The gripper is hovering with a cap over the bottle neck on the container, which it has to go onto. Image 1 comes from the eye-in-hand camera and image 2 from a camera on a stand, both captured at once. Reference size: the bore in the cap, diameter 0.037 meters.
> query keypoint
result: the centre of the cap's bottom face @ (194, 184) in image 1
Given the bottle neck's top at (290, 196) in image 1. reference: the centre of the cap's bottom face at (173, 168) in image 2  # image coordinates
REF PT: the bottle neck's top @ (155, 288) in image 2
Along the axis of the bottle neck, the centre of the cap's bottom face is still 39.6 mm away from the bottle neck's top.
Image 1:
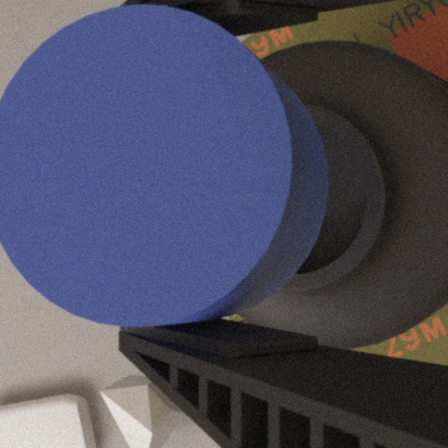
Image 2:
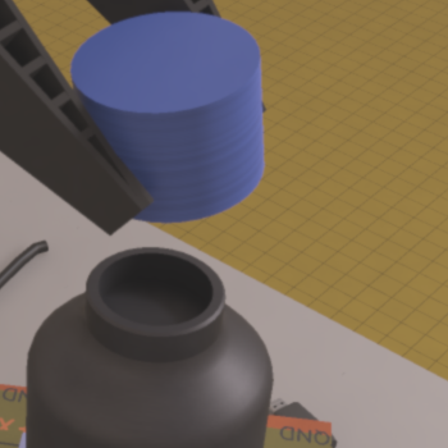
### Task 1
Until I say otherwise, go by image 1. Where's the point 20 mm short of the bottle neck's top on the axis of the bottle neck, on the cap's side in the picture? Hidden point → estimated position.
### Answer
(256, 198)
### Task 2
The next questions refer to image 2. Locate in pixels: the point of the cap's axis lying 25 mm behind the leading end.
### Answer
(165, 77)
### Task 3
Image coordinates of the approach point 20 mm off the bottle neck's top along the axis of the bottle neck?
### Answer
(160, 224)
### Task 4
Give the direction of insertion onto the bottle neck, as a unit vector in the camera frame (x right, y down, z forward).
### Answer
[0.00, 0.80, 0.60]
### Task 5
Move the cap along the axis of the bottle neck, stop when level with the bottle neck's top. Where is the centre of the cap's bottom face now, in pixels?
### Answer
(162, 299)
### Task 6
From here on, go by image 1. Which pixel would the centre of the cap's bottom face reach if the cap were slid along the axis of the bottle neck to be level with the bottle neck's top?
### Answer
(270, 183)
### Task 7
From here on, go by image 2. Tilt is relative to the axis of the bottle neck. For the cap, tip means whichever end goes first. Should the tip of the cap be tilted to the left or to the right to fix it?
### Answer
The tip should be tilted to the left.
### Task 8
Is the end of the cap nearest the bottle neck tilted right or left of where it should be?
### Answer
right
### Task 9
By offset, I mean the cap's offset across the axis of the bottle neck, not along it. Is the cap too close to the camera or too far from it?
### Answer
Too close
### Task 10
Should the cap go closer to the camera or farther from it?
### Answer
Farther
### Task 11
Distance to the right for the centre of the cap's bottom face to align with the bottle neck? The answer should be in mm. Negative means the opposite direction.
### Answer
-2
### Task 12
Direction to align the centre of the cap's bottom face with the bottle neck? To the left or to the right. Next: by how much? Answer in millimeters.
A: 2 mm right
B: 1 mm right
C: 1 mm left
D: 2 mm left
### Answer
D
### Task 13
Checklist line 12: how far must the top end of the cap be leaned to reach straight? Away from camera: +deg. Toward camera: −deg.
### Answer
2°
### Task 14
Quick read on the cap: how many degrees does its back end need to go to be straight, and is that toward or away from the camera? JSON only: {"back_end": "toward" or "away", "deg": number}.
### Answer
{"back_end": "away", "deg": 2}
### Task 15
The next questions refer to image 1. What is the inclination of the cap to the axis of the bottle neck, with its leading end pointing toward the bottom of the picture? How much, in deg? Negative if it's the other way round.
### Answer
+5
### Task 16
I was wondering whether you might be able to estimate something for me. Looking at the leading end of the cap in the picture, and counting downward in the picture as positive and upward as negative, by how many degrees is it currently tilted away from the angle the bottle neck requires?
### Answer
+5°
